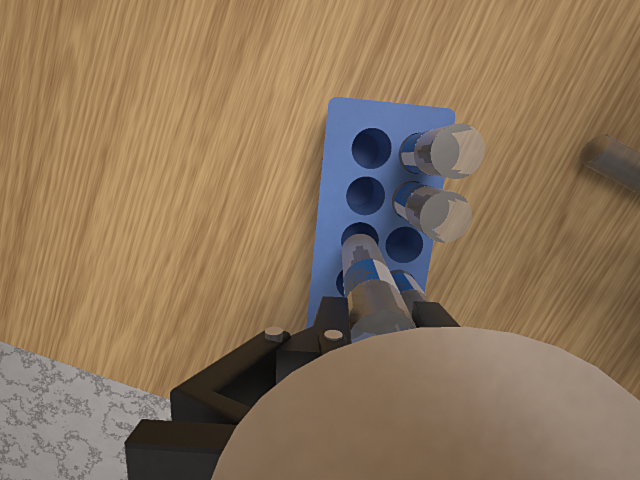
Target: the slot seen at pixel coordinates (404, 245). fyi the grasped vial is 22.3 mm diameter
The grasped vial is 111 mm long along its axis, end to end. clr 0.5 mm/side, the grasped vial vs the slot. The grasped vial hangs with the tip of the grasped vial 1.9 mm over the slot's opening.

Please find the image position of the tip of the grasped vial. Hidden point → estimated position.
[359, 251]
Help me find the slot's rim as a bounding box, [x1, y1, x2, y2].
[385, 226, 423, 263]
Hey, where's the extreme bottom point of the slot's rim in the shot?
[403, 263]
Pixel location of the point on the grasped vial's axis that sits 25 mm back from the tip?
[362, 262]
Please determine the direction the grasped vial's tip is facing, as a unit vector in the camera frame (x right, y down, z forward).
[0.04, -0.23, 0.97]
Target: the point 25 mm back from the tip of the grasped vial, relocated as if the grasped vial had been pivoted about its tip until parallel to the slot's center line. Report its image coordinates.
[364, 262]
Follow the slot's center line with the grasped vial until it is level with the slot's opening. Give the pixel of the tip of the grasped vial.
[359, 250]
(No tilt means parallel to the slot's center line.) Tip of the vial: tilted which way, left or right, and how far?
2° to the right
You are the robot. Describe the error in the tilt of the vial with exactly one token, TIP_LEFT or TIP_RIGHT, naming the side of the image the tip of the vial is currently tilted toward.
TIP_RIGHT
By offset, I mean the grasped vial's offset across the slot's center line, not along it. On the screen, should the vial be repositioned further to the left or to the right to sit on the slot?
It should be repositioned further to the right.
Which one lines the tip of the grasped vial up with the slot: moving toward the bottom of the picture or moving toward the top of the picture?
Up
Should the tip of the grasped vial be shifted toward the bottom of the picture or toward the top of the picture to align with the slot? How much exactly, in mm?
3.4 mm up
